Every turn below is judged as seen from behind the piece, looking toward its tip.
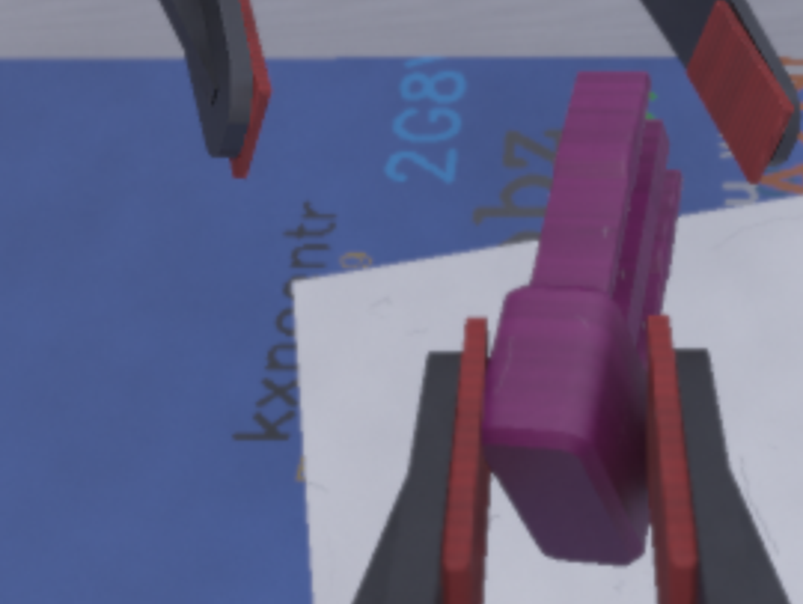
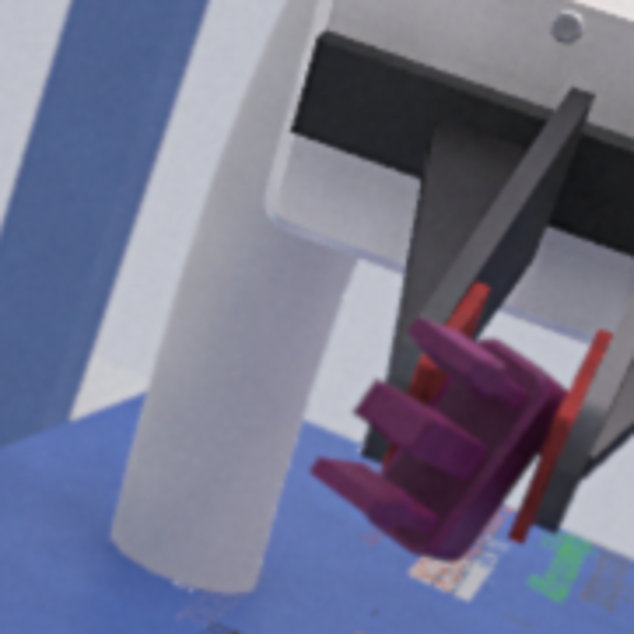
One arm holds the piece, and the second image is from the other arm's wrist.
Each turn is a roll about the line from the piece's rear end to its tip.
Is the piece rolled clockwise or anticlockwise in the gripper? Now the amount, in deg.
14° anticlockwise
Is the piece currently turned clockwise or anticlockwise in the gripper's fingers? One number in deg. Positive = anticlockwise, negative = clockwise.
14
